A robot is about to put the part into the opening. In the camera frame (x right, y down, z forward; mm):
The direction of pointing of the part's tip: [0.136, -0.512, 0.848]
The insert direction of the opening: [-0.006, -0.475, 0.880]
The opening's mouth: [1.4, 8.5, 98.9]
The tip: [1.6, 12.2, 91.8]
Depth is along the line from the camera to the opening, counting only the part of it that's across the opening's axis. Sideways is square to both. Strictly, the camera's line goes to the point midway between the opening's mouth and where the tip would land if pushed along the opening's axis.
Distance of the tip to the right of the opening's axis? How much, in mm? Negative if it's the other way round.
0.2
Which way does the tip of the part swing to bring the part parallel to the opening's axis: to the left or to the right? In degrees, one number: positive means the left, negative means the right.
8.3
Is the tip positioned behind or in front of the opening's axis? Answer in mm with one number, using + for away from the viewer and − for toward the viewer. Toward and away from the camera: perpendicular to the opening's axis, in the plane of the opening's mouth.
-0.1
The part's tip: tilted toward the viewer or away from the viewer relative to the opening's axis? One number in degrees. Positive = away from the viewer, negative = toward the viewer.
-2.4
